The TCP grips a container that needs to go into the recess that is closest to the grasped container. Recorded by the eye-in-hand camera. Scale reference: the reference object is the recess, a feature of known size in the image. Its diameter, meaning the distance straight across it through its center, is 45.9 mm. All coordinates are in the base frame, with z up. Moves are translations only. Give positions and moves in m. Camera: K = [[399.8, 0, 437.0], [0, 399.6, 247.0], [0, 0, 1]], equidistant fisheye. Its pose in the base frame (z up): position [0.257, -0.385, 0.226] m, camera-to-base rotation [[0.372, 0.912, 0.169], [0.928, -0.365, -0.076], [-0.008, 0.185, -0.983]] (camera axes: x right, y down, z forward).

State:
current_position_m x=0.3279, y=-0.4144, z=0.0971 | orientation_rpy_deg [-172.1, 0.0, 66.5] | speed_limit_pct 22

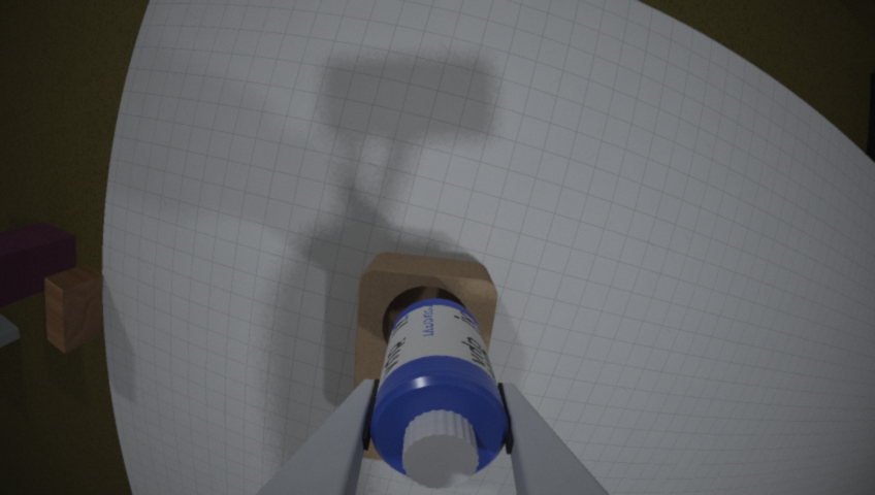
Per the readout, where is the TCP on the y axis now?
-0.4144
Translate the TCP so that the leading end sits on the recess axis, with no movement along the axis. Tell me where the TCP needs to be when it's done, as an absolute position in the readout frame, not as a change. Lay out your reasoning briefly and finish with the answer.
Now at x=0.3279, y=-0.4144, z=0.0971
Move by x=-0.0017, y=-0.0045, z=0.0000
x: 0.3279 - 0.0017 = 0.3262
y: -0.4144 - 0.0045 = -0.4189
z: 0.0971 + 0.0000 = 0.0971
Answer: x=0.3262, y=-0.4189, z=0.0971
